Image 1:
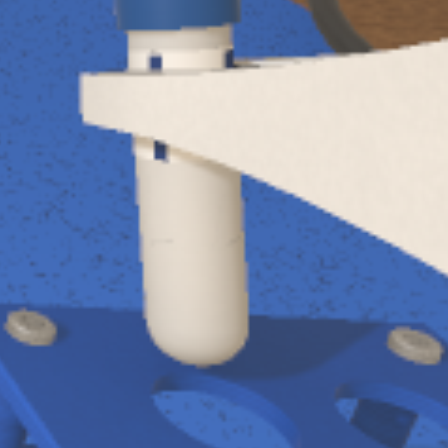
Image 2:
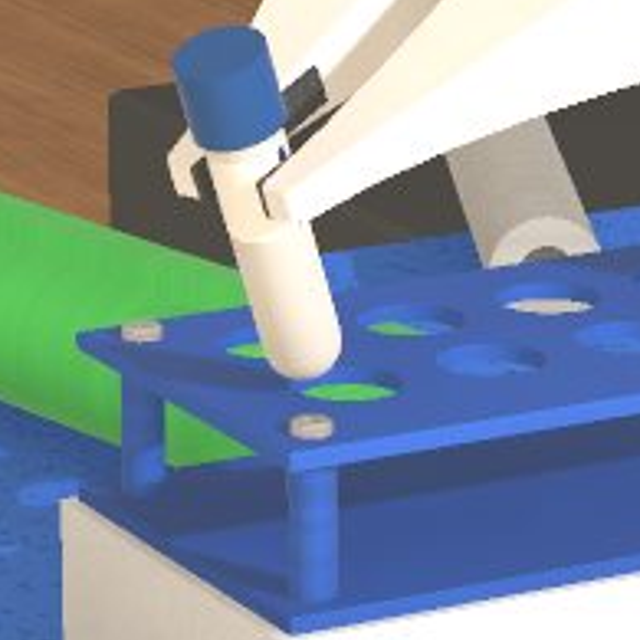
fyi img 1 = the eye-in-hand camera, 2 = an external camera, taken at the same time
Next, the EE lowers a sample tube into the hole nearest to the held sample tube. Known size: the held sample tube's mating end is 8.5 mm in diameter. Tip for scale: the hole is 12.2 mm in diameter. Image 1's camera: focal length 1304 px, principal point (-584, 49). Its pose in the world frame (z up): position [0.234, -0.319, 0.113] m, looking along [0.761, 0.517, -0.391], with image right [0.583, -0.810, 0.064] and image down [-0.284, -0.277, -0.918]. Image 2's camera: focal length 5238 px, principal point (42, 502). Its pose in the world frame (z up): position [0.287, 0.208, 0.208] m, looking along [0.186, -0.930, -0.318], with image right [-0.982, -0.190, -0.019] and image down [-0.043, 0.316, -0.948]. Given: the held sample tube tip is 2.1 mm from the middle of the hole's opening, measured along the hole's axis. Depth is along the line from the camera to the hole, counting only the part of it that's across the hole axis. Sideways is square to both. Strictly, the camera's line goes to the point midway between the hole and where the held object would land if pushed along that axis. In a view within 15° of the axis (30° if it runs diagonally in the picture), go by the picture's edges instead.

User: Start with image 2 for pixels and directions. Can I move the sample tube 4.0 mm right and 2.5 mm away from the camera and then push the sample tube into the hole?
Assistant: No. Swing the sample tube's rear end 13° right and 18° away from the camera, pivoting on its bottom. Then make that move, and push it straight in.
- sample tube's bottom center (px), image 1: (199, 363)
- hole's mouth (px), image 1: (224, 414)
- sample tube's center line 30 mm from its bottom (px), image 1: (179, 47)
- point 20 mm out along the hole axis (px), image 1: (295, 225)
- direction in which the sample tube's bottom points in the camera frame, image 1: [0.10, 0.99, 0.05]
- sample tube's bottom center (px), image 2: (311, 371)
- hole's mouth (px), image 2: (348, 383)
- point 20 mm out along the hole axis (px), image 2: (348, 203)
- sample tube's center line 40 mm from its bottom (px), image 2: (220, 60)
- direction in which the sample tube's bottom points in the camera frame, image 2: [0.26, 0.78, 0.56]
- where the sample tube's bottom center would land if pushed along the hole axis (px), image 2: (311, 390)
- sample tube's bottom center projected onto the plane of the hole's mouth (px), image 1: (192, 381)
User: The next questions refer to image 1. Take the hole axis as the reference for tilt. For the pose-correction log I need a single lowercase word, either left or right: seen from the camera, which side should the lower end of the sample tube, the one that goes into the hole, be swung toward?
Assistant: left
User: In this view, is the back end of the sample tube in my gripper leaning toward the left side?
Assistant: Yes
